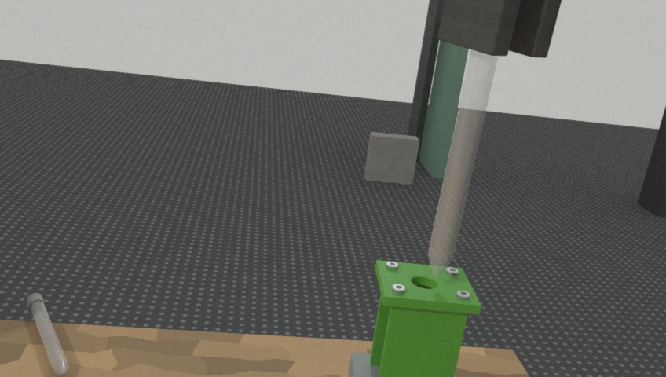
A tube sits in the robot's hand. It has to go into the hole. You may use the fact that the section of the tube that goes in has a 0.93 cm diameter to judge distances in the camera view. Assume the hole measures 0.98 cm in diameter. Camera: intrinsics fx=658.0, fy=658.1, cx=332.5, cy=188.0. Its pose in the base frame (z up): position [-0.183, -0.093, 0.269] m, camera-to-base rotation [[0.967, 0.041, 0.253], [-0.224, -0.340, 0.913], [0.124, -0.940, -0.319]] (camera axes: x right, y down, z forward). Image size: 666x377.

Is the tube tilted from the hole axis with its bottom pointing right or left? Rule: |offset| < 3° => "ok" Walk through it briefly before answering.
Bottom at (436, 275)
50 mm back along its center line: (464, 145)
If it were straight, that would be at (461, 146)
The difference has a component of 3.3 px right
At about 2.9 px/mm, that's 3.3 / 2.9 = 1.1 mm
Its upper end leans asin(1.1 / 50) = 1° that way, so its bottom points left
So: ok
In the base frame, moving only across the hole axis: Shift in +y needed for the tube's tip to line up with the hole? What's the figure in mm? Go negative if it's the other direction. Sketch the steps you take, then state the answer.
Move right ≈ -3.8 mm, along [0.90, -0.43, 0.00]
Move away from the camera ≈ 1.1 mm, along [0.43, 0.90, 0.00]
y: -3.8 × -0.43 + 1.1 × 0.9 = 2.6 mm
So: 2.6
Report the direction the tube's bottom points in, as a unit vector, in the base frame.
[-0.05, -0.06, -1.00]
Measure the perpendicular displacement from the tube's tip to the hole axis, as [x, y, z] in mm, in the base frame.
[-3.0, 2.6, 0.0]
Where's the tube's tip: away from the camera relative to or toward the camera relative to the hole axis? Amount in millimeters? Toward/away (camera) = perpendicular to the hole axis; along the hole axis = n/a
Toward, 1.1 mm
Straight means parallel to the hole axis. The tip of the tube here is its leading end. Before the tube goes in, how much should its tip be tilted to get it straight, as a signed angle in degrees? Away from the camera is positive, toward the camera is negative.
+5°
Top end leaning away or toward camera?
away
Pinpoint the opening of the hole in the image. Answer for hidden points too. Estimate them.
(424, 282)
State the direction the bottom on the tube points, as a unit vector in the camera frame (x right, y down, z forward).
[-0.16, 0.95, 0.25]
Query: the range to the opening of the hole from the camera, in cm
25.3 cm
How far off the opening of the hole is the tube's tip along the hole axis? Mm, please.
4.1 mm
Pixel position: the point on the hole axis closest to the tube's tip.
(426, 272)
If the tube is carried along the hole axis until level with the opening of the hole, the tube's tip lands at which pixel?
(434, 285)
